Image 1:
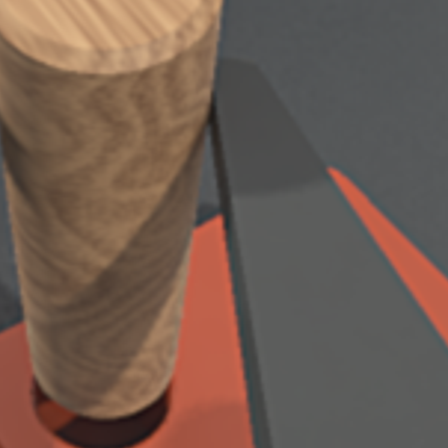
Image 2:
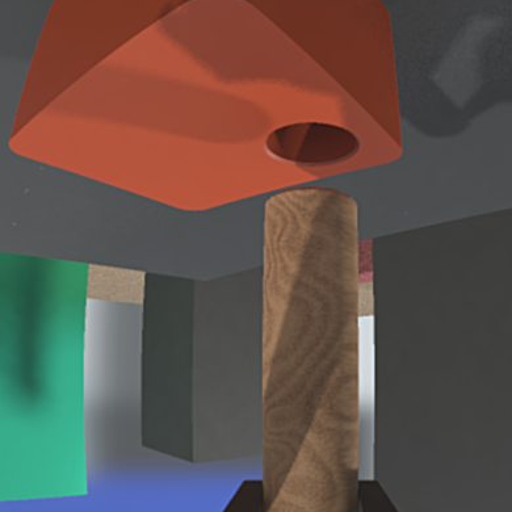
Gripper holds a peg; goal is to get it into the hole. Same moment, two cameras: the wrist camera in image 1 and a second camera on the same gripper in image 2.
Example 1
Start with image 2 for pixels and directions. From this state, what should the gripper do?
It's lined up and straight, so slide it straight in.
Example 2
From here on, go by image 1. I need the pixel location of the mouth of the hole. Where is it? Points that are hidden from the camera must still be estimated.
(103, 390)
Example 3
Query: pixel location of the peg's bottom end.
(103, 357)
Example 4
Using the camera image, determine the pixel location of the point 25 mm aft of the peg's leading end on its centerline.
(103, 284)
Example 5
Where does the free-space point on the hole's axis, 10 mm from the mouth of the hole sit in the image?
(103, 368)
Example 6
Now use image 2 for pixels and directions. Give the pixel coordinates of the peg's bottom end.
(311, 201)
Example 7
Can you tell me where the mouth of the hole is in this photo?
(311, 146)
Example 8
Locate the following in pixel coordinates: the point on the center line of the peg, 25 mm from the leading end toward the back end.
(310, 310)
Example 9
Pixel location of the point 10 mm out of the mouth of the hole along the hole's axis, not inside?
(311, 184)
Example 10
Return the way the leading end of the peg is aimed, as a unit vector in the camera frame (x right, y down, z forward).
[0.00, -1.00, 0.09]
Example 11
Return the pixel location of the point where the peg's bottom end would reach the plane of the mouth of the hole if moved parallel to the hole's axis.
(311, 146)
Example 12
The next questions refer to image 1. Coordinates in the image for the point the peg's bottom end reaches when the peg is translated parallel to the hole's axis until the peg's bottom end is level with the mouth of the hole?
(103, 389)
